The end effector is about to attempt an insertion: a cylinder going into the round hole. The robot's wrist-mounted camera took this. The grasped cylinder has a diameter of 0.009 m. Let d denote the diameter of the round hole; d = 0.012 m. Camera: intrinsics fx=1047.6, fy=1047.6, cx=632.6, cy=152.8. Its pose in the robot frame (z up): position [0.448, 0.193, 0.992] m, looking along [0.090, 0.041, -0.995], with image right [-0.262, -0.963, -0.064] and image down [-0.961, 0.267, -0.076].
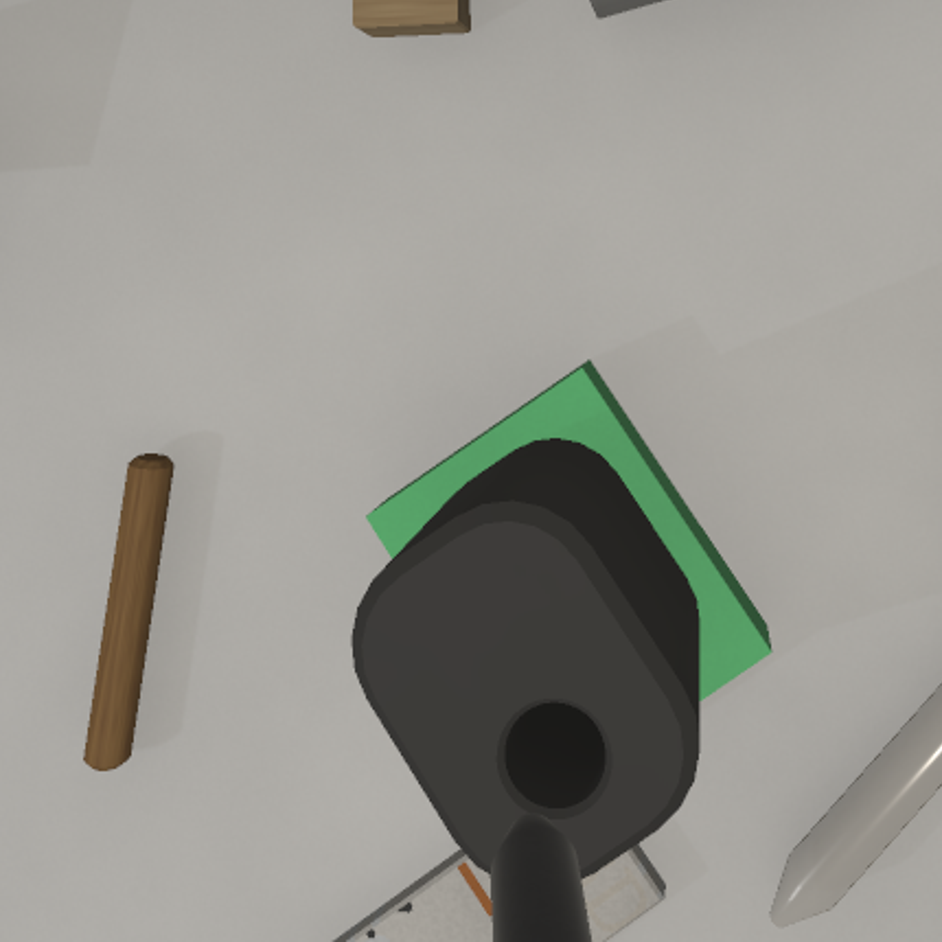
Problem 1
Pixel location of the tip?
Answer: [530, 836]
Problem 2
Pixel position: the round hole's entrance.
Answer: [554, 758]
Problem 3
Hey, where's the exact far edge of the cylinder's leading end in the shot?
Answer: [524, 858]
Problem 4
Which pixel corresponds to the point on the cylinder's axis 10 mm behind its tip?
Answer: [538, 903]
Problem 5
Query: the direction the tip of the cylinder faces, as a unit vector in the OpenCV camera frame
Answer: [-0.17, -0.02, 0.99]
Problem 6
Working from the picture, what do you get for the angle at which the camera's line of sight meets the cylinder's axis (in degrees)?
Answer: 34 deg
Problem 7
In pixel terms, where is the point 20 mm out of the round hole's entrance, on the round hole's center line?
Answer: [525, 861]
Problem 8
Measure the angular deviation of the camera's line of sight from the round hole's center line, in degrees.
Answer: 27 deg
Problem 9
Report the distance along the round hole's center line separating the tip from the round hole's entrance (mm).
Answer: 9.5 mm
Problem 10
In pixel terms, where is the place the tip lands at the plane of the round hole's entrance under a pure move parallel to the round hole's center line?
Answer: [543, 789]
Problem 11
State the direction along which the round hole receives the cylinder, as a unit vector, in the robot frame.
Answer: [0.00, 0.00, -1.00]
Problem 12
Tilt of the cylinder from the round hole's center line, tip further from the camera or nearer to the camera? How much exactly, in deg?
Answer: nearer, 1 deg
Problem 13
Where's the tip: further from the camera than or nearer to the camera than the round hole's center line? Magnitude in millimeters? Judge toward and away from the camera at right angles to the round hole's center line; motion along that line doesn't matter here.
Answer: further, 3.7 mm
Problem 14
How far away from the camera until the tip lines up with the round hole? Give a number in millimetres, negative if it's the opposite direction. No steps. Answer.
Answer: -3.7
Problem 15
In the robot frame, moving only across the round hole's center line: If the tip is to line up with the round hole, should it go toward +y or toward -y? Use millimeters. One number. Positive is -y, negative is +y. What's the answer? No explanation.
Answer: 2.1
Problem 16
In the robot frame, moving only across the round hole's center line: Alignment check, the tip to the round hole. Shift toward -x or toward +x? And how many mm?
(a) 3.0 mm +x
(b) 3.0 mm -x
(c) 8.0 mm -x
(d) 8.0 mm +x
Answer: a
